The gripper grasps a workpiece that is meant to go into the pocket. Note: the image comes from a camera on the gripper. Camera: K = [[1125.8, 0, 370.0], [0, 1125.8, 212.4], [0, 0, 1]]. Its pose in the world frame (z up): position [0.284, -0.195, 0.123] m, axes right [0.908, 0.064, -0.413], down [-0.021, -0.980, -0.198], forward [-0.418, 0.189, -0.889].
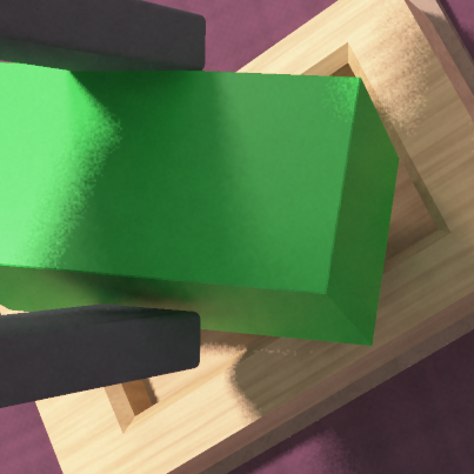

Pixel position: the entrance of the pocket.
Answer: [233, 241]
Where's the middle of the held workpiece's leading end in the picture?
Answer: [202, 235]
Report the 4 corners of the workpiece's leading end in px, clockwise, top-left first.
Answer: [53, 139], [399, 159], [372, 346], [11, 310]
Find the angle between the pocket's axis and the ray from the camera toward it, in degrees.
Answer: 30°
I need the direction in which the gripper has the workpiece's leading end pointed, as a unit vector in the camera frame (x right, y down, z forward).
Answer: [0.20, 0.33, 0.92]
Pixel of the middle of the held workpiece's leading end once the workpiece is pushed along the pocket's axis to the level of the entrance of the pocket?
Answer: [232, 242]
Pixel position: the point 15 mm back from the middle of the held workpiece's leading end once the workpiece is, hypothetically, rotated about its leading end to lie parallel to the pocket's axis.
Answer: [146, 223]
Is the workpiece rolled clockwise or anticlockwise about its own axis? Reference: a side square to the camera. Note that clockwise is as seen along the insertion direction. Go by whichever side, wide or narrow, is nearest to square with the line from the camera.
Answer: anticlockwise
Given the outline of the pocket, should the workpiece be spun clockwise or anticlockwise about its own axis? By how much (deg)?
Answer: anticlockwise, 33°
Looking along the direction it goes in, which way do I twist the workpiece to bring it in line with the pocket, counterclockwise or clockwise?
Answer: Twist it 33° counterclockwise.
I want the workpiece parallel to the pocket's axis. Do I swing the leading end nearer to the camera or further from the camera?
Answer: nearer
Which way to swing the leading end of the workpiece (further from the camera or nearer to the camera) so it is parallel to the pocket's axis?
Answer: nearer
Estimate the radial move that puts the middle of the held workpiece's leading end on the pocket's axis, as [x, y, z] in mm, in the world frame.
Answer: [0.2, 0.1, 0.0]
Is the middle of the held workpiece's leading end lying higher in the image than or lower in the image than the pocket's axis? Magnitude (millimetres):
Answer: 0 mm
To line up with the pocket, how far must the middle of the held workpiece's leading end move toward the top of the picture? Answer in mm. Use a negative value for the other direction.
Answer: 0
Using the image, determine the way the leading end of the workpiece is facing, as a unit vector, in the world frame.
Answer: [-0.21, -0.14, -0.97]
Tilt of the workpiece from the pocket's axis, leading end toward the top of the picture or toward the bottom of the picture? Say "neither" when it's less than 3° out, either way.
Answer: down
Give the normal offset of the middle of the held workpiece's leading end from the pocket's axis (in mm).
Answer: 0 mm
